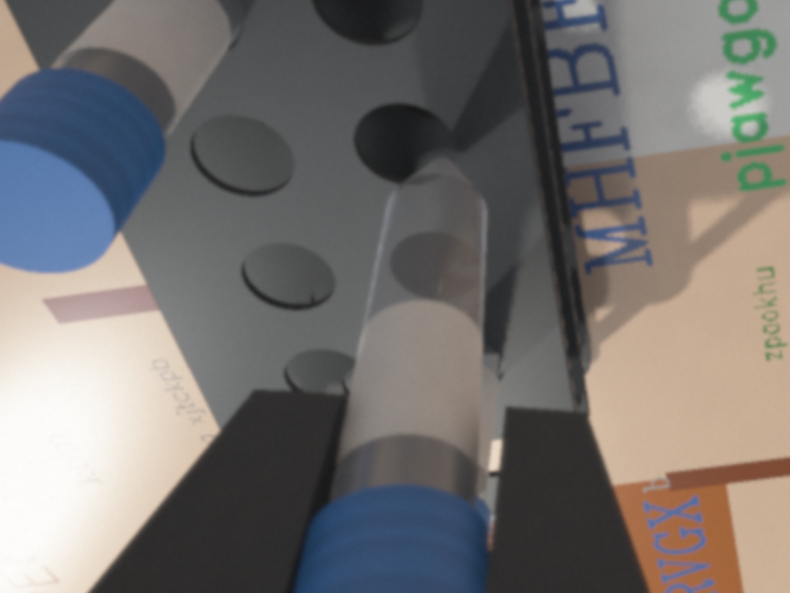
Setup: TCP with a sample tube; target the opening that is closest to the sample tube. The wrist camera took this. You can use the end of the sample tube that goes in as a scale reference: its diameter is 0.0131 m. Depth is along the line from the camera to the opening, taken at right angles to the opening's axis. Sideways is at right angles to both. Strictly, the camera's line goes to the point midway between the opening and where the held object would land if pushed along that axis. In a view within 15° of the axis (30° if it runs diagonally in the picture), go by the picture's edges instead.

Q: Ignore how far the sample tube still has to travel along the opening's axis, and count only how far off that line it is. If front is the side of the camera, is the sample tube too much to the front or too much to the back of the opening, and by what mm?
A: Too much to the back, 1 mm.

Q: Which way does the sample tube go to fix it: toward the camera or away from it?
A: Toward the camera, 1 mm.

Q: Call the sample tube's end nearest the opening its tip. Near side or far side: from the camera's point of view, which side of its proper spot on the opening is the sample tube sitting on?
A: Far side

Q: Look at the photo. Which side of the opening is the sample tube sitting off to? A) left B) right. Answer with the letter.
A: B

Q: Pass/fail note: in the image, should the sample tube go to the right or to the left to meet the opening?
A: To the left

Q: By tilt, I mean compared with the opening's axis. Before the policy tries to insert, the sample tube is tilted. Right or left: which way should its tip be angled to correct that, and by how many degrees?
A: Right, 4 degrees

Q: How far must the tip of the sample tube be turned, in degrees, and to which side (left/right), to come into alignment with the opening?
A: 4 degrees, right

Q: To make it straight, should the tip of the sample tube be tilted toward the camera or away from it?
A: The tip should be tilted 4° toward the camera.
